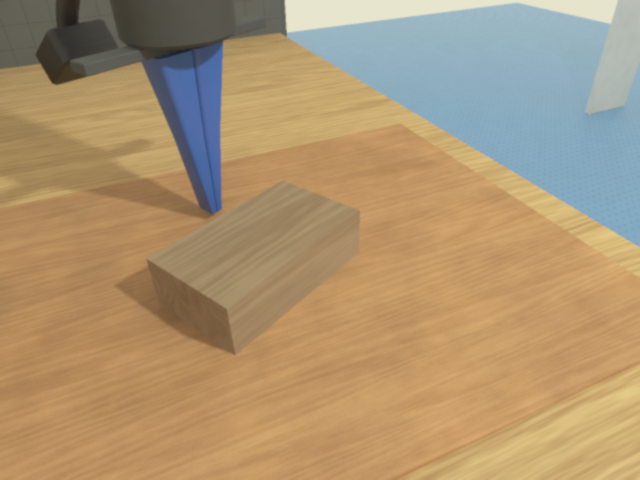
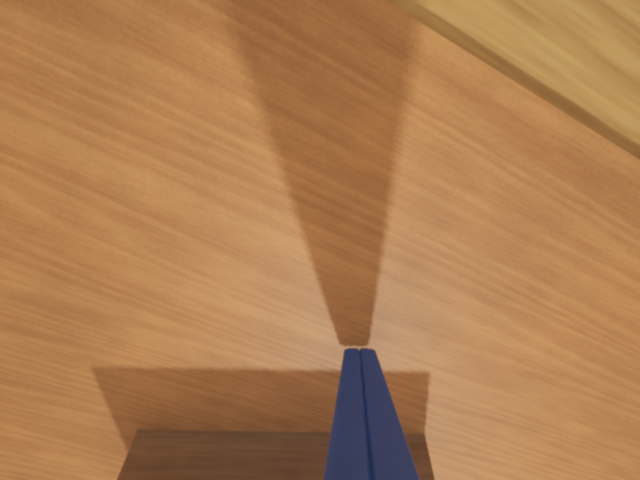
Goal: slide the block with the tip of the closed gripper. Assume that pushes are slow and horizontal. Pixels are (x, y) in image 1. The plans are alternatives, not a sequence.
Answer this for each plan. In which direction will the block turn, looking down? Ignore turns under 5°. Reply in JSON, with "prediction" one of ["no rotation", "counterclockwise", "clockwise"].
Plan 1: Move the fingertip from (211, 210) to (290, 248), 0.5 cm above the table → {"prediction": "clockwise"}
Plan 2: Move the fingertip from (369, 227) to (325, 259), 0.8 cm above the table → {"prediction": "clockwise"}
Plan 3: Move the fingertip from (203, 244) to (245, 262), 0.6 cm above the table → {"prediction": "no rotation"}
